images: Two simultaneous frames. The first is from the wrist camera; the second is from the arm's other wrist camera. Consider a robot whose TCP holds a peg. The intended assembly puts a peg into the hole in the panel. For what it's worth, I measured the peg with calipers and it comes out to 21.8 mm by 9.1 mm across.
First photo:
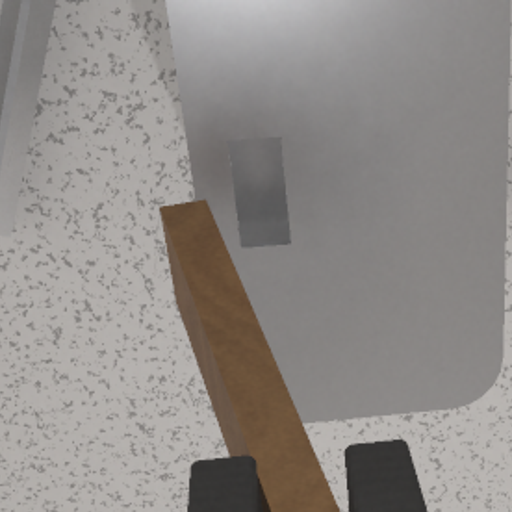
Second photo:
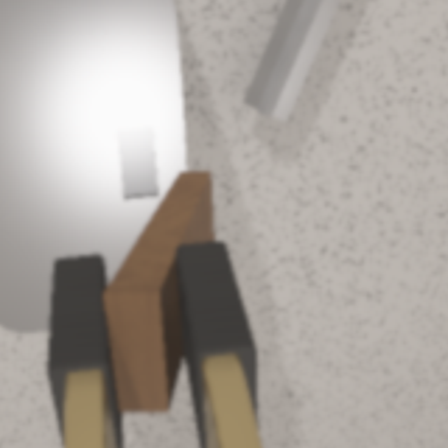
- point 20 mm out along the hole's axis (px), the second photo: [141, 190]
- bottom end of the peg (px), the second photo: [197, 208]
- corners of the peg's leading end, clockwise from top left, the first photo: [159, 206], [205, 199], [219, 294], [176, 302]
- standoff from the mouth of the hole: 36.4 mm
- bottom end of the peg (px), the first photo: [190, 252]
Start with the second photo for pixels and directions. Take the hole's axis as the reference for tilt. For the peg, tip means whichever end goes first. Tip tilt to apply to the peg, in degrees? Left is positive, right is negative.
+10°
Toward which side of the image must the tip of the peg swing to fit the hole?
Left
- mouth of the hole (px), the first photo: [260, 193]
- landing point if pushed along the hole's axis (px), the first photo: [195, 199]
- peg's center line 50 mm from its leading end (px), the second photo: [174, 262]
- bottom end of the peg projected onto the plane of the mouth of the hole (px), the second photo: [184, 158]
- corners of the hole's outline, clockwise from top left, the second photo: [115, 129], [154, 125], [159, 196], [123, 200]
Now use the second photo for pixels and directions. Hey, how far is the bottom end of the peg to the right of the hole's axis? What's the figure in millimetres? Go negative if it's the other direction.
14.8
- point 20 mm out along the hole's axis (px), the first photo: [262, 220]
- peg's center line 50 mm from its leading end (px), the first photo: [250, 407]
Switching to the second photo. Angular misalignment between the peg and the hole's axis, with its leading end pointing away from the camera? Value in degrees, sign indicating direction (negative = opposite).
14
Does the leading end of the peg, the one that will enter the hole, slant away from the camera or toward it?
away
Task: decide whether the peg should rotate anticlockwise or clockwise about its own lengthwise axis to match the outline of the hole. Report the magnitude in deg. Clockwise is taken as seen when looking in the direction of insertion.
0°
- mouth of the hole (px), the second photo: [138, 163]
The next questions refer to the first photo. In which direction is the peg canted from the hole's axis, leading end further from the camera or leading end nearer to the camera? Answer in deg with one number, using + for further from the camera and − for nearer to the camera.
-12
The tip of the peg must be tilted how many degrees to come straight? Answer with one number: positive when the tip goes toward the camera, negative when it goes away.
-12°
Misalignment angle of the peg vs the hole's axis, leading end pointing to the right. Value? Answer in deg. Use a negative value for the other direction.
-13
